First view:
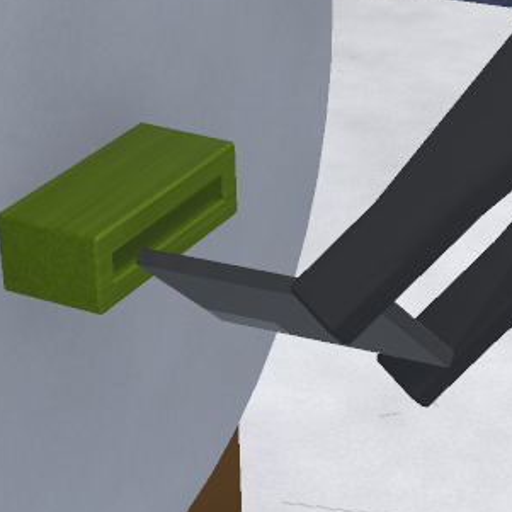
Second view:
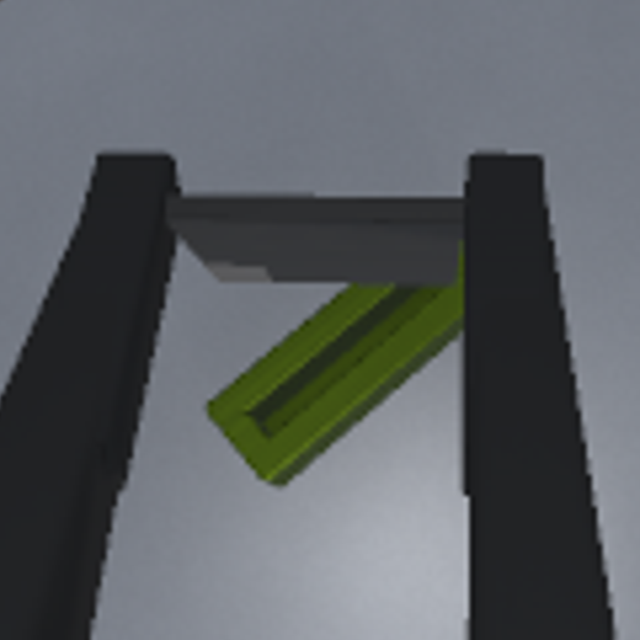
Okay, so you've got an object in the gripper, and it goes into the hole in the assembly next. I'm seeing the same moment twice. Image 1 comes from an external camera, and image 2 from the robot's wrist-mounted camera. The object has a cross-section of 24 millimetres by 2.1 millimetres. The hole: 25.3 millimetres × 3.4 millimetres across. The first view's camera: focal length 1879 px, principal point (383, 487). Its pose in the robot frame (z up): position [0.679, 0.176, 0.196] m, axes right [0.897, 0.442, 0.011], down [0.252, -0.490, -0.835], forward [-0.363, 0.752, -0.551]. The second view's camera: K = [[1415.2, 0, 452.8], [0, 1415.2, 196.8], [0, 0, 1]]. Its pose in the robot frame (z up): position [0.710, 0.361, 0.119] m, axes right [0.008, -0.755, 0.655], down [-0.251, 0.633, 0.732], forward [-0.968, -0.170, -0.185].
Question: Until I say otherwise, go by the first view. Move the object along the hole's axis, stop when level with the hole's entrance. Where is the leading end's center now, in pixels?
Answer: (161, 280)

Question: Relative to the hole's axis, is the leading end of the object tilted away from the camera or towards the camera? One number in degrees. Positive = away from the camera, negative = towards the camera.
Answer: 1

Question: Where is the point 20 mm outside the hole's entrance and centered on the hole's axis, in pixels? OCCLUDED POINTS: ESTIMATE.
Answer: (316, 259)

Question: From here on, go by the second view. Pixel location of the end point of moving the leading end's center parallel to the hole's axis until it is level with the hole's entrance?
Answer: (339, 279)

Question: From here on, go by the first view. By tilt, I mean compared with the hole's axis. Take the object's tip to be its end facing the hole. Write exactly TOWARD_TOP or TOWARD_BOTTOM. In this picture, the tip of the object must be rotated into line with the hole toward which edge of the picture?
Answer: TOWARD_TOP

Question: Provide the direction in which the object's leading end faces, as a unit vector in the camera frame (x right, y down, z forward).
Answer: [-0.90, -0.21, 0.38]

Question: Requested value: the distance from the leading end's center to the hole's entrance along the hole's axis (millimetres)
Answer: 3.0 mm

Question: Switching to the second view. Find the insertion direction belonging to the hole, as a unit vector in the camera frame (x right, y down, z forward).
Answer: [-0.01, 0.25, 0.97]

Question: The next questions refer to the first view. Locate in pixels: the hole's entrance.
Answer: (171, 225)

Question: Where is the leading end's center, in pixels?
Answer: (182, 285)

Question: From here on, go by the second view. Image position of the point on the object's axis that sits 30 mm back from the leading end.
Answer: (316, 213)

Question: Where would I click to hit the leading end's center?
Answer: (337, 273)

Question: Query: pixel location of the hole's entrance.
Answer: (353, 342)

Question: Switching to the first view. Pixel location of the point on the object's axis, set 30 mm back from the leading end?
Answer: (405, 330)

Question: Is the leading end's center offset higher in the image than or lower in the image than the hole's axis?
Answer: Lower

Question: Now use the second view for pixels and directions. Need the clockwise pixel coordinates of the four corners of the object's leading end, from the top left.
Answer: (219, 261), (454, 265), (454, 285), (218, 282)

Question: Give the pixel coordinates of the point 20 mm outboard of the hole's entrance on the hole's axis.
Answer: (340, 308)

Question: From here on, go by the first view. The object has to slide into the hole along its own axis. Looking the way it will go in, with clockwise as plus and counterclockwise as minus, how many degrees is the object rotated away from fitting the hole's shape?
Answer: +42°

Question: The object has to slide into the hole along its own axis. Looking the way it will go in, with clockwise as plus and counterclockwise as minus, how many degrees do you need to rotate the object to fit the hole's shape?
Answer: -42°

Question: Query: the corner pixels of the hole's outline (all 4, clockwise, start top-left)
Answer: (113, 254), (223, 174), (224, 199), (115, 280)

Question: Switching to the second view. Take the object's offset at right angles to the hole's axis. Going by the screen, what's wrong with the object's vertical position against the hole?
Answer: It's high

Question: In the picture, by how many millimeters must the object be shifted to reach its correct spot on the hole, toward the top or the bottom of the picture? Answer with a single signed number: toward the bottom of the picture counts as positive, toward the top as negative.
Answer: +6.6 mm

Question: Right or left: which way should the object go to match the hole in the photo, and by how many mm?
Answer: Right, 1.7 mm

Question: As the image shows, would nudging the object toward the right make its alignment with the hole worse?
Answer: No
